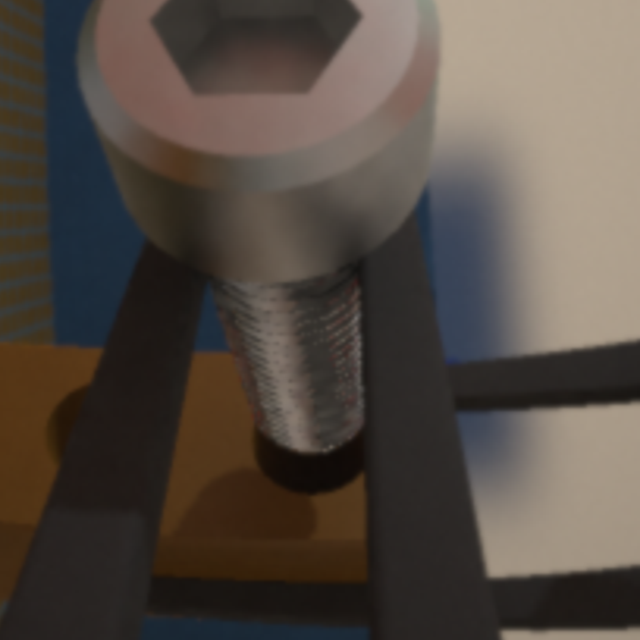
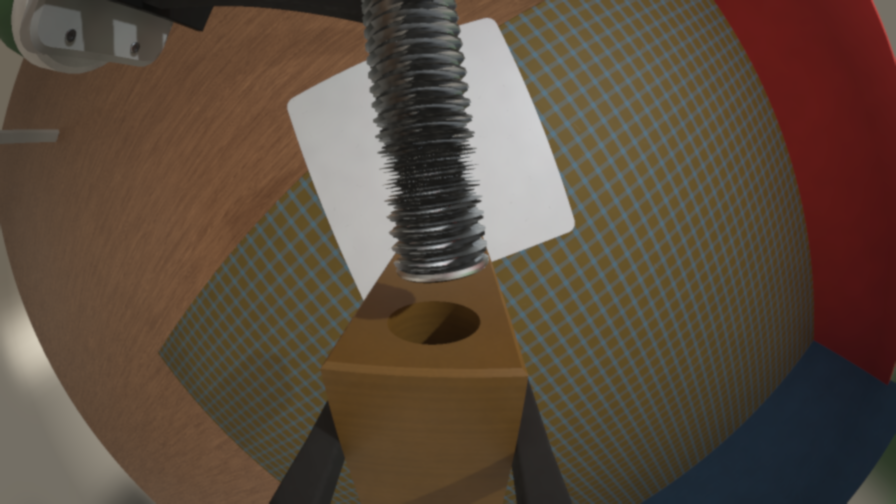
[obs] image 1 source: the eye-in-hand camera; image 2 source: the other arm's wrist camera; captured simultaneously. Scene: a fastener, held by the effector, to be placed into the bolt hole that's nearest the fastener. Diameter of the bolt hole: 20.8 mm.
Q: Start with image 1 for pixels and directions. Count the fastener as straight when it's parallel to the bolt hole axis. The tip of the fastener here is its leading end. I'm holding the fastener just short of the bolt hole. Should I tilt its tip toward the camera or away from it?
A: Toward the camera.

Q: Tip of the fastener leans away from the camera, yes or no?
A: Yes

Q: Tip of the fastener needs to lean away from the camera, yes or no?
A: No

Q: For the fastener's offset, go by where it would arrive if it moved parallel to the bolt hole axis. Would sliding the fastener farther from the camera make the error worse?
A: Yes

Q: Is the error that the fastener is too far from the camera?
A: Yes
